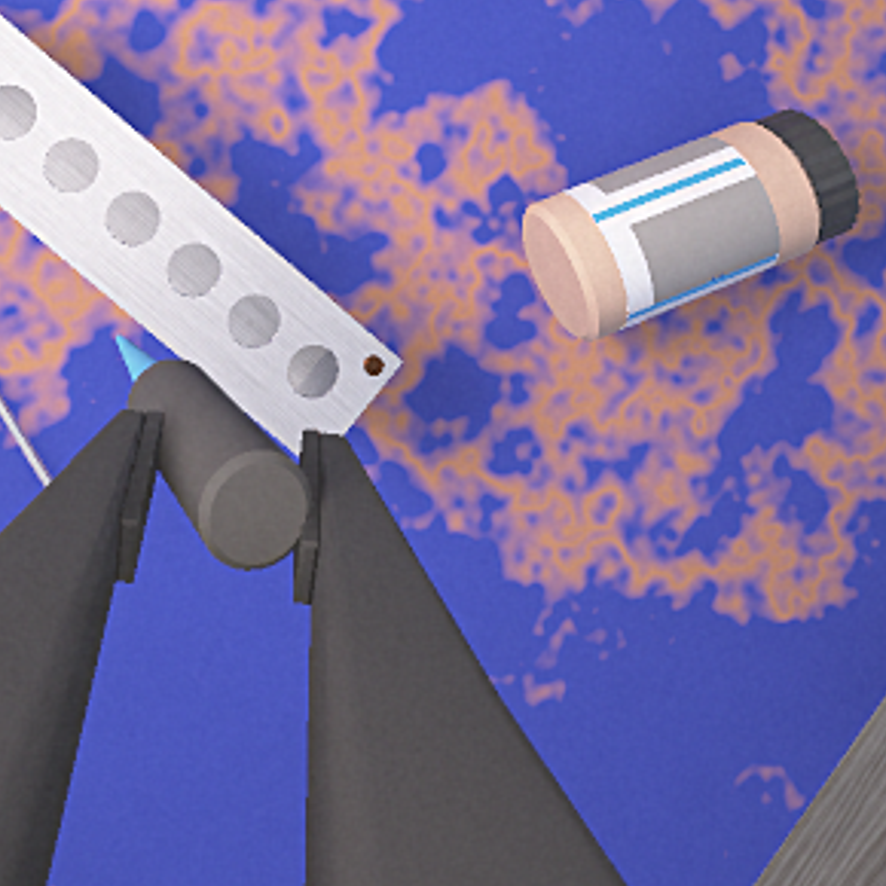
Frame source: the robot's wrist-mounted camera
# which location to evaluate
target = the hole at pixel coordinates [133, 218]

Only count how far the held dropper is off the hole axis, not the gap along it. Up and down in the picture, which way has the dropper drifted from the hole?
Down

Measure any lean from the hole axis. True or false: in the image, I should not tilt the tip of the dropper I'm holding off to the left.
True

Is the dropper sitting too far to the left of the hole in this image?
Yes

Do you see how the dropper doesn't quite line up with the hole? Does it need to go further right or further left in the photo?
It needs to go further right.

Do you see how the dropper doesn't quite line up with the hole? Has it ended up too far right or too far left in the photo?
It's ended up too far left.
